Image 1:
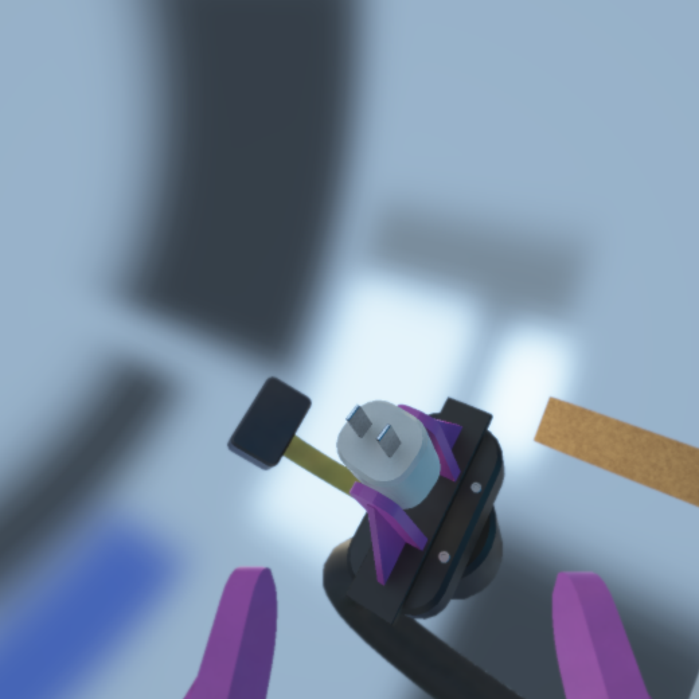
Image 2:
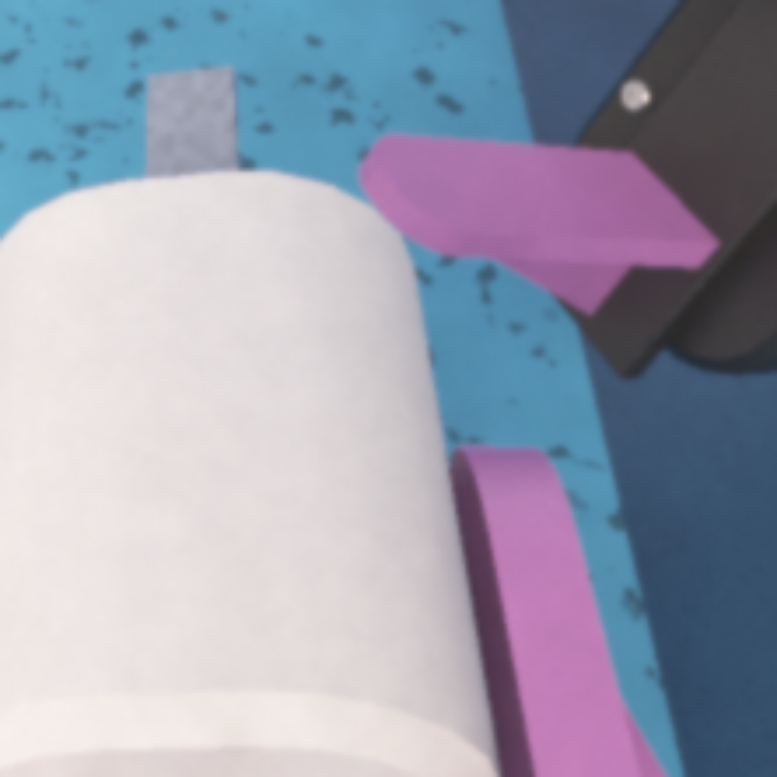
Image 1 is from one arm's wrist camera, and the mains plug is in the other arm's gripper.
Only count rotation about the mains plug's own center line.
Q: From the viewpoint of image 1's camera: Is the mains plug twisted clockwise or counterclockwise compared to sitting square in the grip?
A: clockwise
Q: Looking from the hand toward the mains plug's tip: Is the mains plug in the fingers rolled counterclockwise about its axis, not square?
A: yes
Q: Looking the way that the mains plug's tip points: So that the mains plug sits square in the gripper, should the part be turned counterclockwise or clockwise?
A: clockwise
